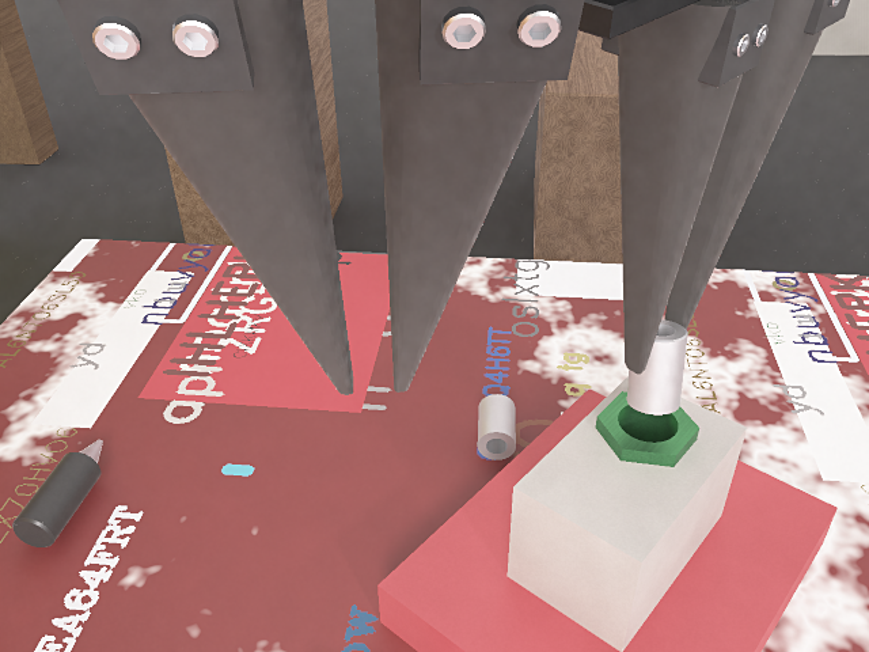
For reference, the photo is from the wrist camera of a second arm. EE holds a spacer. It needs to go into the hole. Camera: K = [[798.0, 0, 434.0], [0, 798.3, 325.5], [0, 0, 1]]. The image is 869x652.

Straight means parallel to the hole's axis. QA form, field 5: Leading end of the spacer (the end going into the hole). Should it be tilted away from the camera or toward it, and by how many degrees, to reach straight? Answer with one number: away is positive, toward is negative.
10°

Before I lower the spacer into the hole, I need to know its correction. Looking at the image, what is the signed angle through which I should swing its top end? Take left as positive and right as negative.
-5°

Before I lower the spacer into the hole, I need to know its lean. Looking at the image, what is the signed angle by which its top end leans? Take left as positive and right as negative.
5°

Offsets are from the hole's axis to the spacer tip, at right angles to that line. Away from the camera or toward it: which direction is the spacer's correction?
Away from the camera.

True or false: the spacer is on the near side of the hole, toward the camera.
True

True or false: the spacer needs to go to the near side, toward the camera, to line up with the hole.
False
